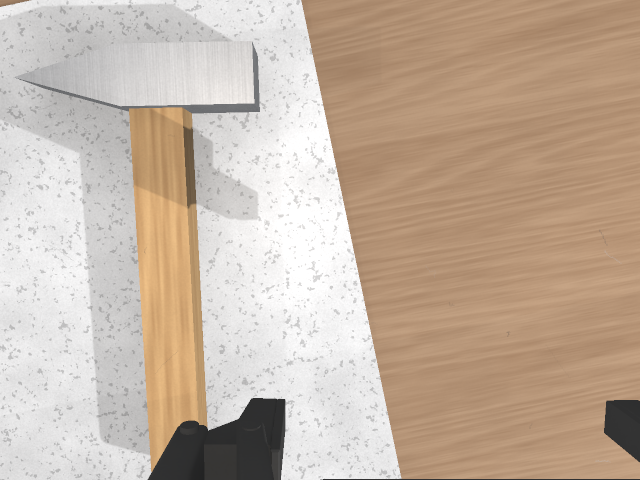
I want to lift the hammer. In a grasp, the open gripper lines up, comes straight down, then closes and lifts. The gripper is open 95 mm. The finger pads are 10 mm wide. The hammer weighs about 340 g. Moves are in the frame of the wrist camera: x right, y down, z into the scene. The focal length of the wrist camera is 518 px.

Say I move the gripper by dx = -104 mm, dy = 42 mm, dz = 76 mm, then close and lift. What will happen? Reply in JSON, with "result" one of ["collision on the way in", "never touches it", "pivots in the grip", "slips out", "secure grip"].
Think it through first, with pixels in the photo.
Open fingertips: (60, 451) and (275, 451)
Their height above the table: 8 mm
Way in: clear.
The fingers overlap it by 9 mm from their tips.
Width at the pads: 20 mm
Once gripped, the pads press on it head-on.
Weight: about 340 g
Center of mass: (166, 103), 150 mm horizontally from the middle of where it's gripped
That's more twist than the pads can resist.
Answer: {"result": "pivots in the grip"}
